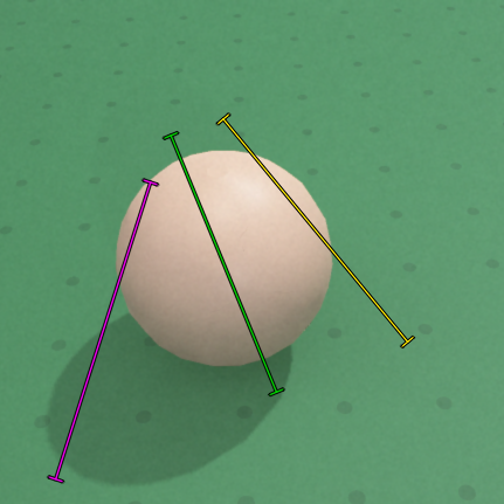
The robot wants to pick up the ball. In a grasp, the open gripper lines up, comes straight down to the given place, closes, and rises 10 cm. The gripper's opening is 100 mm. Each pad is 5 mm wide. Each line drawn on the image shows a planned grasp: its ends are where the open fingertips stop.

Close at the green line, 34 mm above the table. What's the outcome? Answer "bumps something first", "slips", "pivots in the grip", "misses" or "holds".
holds
